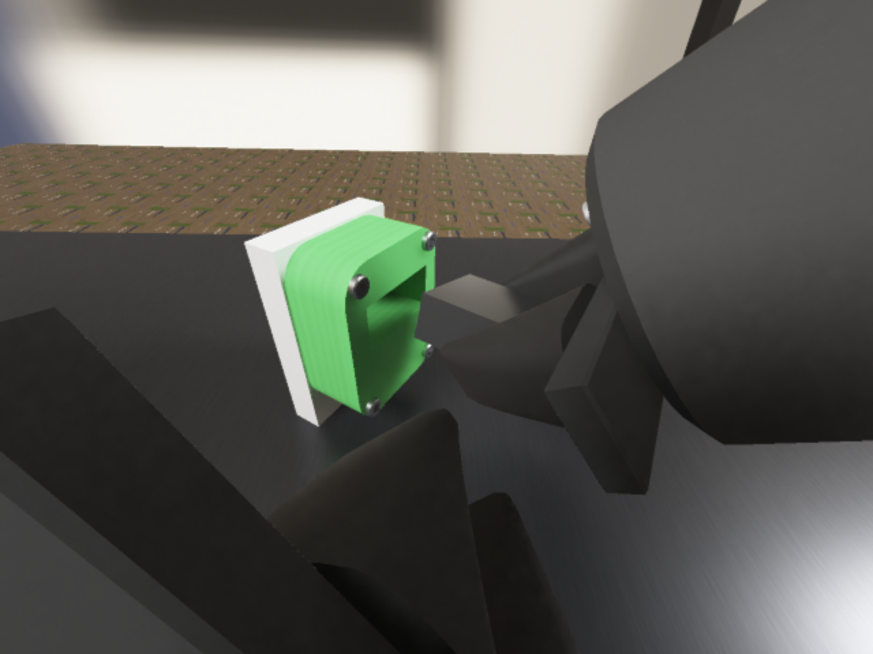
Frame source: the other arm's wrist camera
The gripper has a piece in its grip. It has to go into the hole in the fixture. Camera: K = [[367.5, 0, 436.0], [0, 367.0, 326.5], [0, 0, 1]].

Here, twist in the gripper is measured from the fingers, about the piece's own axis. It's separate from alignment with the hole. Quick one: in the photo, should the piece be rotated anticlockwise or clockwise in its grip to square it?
It should be rotated anticlockwise in its grip.
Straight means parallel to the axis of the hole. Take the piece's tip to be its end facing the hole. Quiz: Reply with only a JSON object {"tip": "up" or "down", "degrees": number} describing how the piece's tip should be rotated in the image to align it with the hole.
{"tip": "down", "degrees": 3}
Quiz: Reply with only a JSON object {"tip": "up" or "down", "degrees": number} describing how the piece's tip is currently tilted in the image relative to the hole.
{"tip": "up", "degrees": 3}
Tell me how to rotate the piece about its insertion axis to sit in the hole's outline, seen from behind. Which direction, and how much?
Counterclockwise, 14 degrees
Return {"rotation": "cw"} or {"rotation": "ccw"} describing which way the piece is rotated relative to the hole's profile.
{"rotation": "cw"}
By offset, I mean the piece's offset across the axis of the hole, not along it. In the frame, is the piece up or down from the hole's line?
It's up from the line in the frame.
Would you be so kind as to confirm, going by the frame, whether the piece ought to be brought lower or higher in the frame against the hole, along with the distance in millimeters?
Lower, 5.3 mm
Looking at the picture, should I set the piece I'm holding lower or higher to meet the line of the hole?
lower
